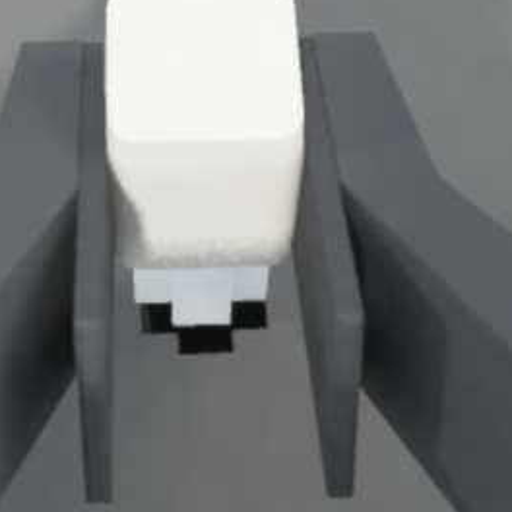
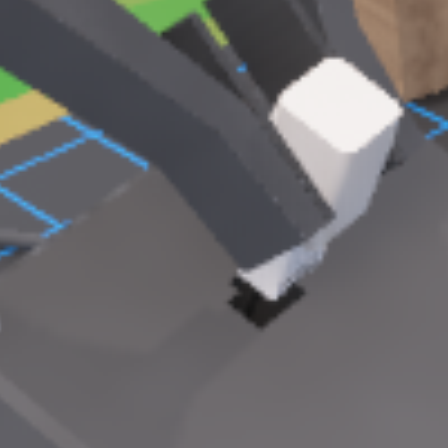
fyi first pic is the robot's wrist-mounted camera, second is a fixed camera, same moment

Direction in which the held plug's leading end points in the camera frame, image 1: [0.04, 0.53, 0.85]
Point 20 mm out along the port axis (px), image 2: (305, 208)
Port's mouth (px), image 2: (267, 297)
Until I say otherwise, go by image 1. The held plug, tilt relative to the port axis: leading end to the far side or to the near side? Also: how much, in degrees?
1° to the far side
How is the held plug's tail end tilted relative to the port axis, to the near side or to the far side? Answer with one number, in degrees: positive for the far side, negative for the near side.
-1
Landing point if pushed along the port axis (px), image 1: (202, 298)
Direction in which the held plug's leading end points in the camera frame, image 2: [-0.24, 0.51, 0.83]
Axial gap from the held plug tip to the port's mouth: 6.6 mm
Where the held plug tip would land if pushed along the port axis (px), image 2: (267, 297)
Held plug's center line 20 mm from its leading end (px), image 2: (312, 180)
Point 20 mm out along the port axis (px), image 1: (191, 200)
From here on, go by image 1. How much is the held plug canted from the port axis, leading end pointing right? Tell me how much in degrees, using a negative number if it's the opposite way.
-3
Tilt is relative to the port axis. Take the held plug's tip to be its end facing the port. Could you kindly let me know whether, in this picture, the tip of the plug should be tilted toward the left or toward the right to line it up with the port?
The tip should be tilted toward the right.
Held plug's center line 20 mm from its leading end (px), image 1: (200, 164)
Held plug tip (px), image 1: (198, 268)
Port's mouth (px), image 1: (203, 298)
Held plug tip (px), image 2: (279, 268)
